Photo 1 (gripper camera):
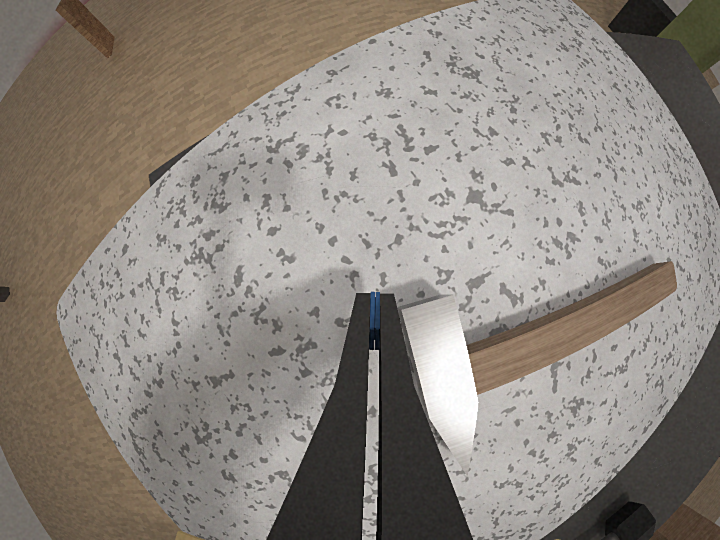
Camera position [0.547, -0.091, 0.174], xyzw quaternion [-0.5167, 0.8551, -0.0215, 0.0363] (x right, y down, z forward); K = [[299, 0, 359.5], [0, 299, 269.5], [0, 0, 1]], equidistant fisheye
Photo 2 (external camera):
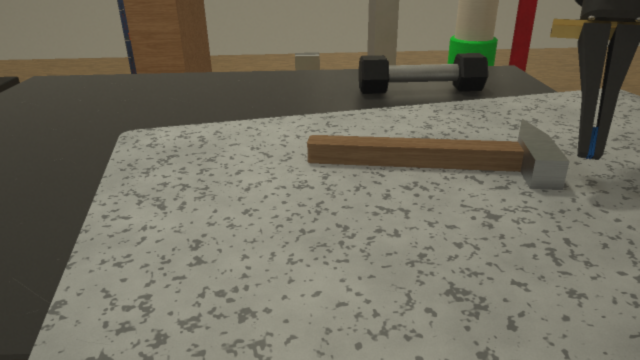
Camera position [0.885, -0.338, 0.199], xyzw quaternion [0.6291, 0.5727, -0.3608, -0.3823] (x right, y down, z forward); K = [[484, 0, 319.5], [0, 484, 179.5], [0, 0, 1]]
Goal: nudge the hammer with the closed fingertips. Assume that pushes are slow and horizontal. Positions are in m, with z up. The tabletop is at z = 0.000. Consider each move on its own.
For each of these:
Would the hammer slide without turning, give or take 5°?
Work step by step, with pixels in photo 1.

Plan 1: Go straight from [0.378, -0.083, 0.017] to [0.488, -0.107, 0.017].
Center of mass: [463, 368]
Path: [474, 514] to [446, 373]
Looking along the push, its line passes 0.010 m left of the center of mass.
Pushing on the left turns it clockwise.
Answer: No

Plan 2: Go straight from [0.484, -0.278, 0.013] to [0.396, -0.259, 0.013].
Center of mass: [463, 368]
Path: [631, 243] to [648, 356]
Looking along the push, its line passes 0.158 m left of the center of mass.
Pushing on the left turns it clockwise.
Answer: No

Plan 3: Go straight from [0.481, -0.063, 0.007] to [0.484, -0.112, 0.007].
Center of mass: [463, 368]
Path: [381, 412] to [452, 369]
Looking along the push, its line passes 0.001 m left of the center of mass.
That leaves almost no lever to turn it.
Answer: Yes
